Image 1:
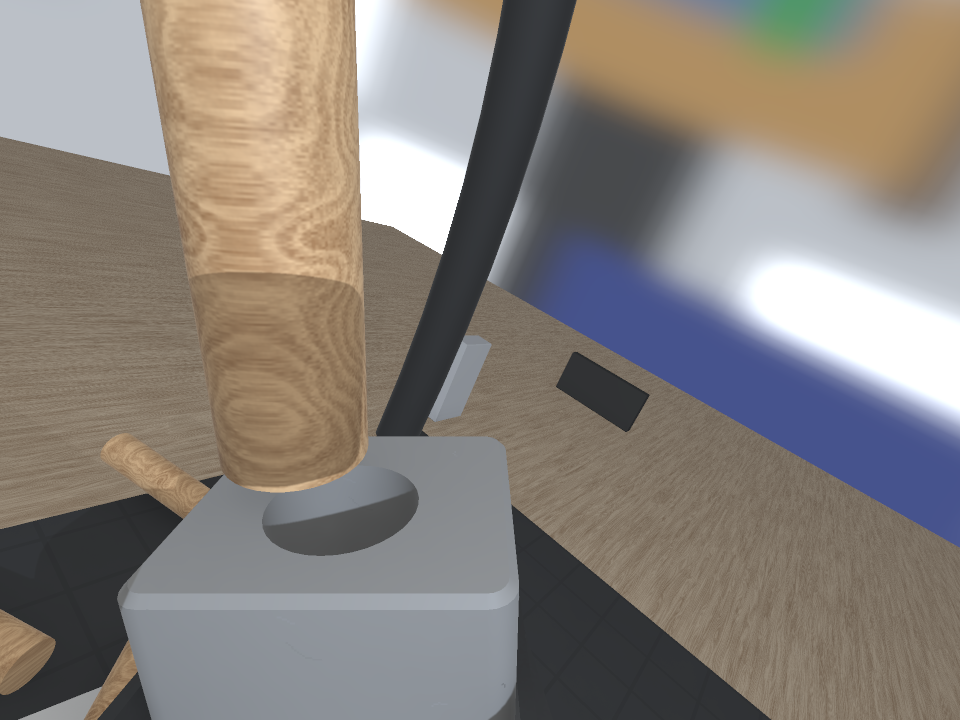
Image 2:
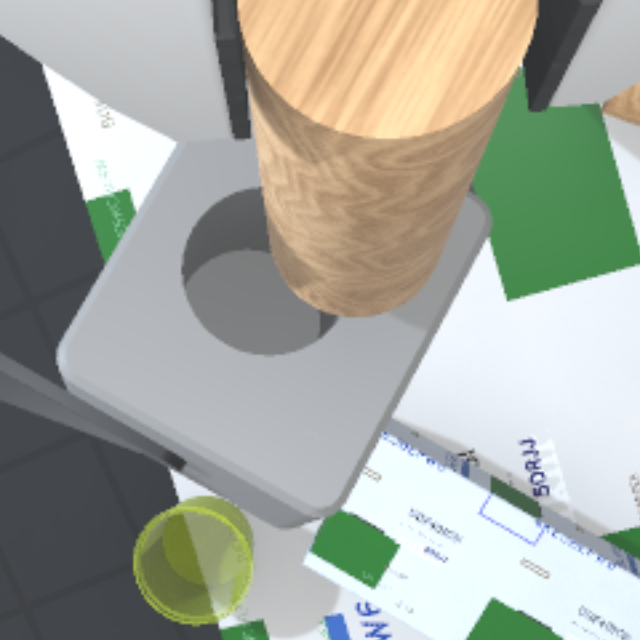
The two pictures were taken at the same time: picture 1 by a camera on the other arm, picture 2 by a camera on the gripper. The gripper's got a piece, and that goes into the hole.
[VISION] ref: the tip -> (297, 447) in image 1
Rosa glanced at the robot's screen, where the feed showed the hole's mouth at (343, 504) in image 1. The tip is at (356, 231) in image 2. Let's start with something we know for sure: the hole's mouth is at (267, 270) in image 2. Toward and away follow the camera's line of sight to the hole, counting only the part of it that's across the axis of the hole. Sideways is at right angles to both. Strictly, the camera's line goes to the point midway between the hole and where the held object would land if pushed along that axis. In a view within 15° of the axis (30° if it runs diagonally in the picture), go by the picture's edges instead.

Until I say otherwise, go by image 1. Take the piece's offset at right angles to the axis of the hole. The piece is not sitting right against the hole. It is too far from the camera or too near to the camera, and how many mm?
Too far from the camera, by 13.2 mm.
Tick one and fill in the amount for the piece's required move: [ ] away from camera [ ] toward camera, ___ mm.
Toward camera, 13.2 mm
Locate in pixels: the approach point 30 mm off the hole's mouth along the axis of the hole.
(328, 358)
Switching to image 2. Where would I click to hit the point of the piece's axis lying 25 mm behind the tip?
(360, 196)
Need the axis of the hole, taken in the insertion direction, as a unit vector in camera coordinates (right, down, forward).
[-0.06, 0.18, 0.98]
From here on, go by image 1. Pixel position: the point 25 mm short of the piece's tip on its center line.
(286, 336)
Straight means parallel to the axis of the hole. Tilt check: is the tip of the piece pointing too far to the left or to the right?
left
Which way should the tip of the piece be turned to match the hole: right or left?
Right
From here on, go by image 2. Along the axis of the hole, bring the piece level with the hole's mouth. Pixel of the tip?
(350, 240)
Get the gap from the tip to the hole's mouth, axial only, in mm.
7.0
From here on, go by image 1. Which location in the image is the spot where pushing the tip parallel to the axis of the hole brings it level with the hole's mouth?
(301, 477)
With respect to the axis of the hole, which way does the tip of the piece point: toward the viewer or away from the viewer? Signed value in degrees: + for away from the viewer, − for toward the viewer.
+6
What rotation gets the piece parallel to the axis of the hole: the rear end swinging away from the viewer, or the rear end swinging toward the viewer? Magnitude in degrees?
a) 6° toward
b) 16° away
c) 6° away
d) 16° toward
c
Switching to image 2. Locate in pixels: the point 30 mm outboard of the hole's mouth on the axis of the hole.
(283, 231)
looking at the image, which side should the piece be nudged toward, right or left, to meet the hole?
left
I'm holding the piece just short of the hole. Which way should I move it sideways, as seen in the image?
Left.
